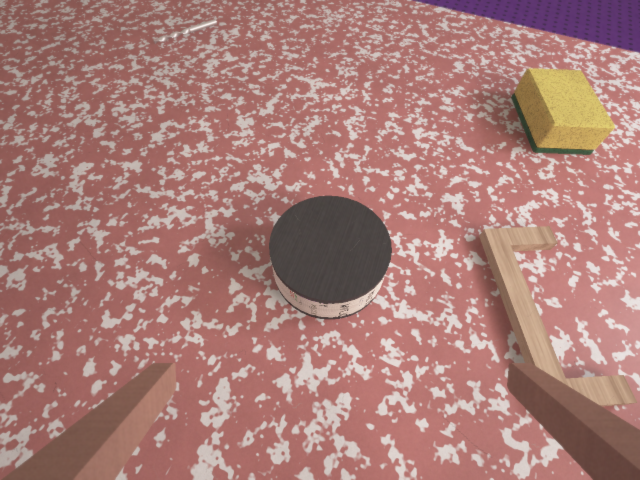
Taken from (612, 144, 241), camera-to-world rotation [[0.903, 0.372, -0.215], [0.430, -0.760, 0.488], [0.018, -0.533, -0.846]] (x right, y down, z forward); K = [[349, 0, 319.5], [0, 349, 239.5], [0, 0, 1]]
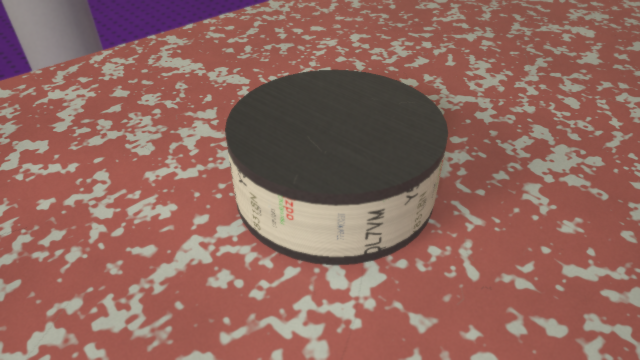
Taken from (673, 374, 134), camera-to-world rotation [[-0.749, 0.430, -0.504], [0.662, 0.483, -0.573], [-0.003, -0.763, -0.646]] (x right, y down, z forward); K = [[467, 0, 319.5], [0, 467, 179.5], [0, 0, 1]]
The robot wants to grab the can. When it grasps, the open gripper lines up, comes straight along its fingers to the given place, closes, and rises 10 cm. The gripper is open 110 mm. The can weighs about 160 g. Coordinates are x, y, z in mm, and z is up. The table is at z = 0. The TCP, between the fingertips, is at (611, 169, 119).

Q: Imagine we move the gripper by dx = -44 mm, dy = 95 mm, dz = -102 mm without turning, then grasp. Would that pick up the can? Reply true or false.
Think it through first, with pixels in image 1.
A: Open fingertips: (254, 253) and (402, 254)
Their height above the table: 17 mm
Way in: clear.
The fingers overlap it by 28 mm from their tips.
Width at the pads: 84 mm
Once gripped, the pads press on it head-on.
Weight: about 160 g
Center of mass: (329, 255)
The pads can hold that.
Answer: true
